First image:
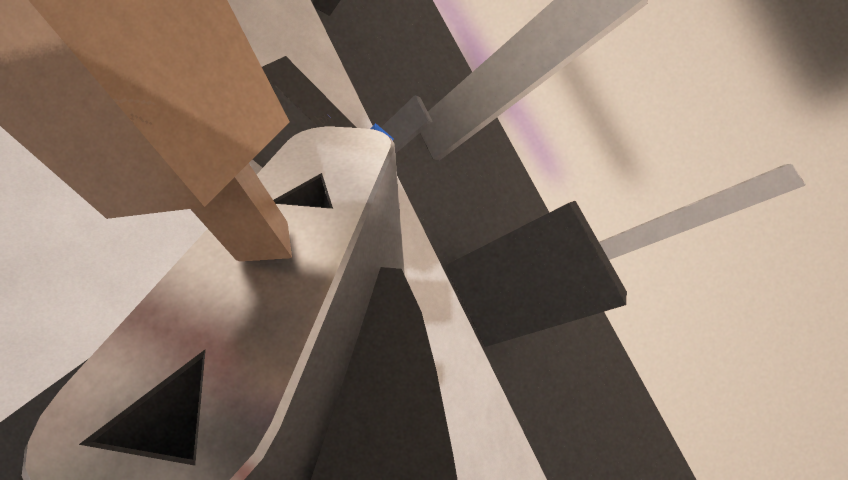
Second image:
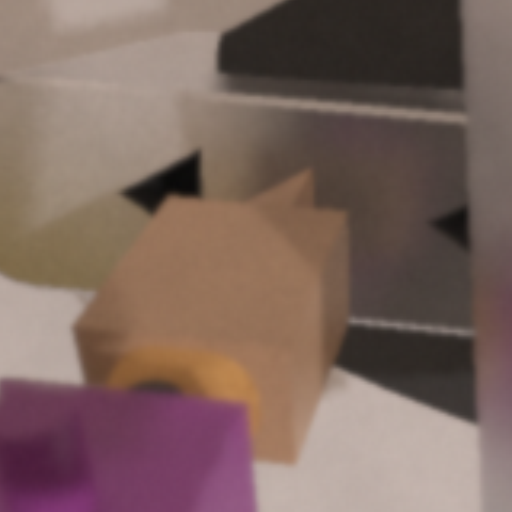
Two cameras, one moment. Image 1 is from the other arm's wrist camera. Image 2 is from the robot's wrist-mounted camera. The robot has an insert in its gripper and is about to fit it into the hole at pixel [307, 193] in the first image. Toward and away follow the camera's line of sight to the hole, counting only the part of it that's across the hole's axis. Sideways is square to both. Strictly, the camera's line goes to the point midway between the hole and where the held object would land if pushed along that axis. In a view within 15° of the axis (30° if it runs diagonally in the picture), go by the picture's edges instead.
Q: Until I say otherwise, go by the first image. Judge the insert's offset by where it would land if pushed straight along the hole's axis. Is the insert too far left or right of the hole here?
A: left

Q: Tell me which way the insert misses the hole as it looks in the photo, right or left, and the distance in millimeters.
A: Left, 7 millimeters

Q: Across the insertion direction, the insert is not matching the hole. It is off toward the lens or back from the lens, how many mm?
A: Toward the lens, 10 mm.

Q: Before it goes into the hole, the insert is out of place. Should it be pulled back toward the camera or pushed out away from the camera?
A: Pushed out

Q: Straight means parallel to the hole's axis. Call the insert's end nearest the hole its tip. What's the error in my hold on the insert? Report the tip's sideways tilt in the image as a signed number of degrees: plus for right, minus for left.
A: 9.2°

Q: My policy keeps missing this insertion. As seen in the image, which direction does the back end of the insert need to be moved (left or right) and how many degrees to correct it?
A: Right, 9.2 degrees

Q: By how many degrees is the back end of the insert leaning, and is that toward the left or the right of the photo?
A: 9.2°, toward the left.

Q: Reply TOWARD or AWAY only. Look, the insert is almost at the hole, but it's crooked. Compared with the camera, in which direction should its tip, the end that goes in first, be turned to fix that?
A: AWAY
